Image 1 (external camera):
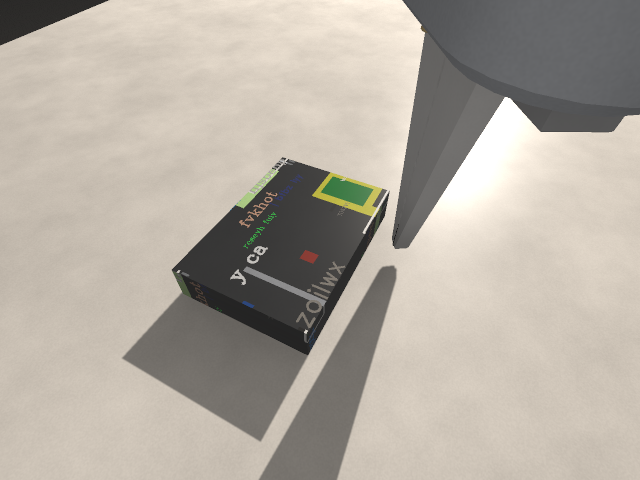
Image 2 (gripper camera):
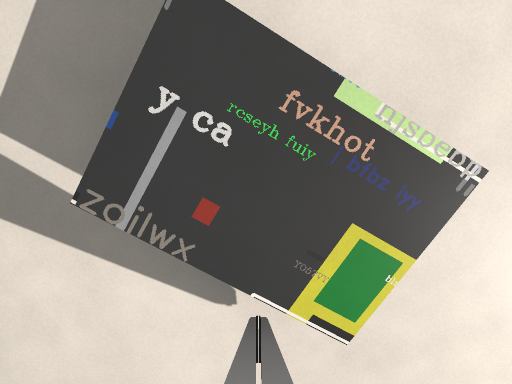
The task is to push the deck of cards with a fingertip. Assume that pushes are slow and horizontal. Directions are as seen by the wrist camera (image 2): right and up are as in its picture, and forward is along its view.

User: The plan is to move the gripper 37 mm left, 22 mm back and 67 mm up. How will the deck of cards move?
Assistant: It slides, and turns clockwise by about 25° (seen from above).

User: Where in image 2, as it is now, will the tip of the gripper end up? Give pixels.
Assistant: (137, 127)

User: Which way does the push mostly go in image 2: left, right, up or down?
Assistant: up

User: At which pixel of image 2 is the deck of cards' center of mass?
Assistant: (274, 177)

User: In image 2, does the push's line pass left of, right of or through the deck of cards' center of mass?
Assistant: Left of it
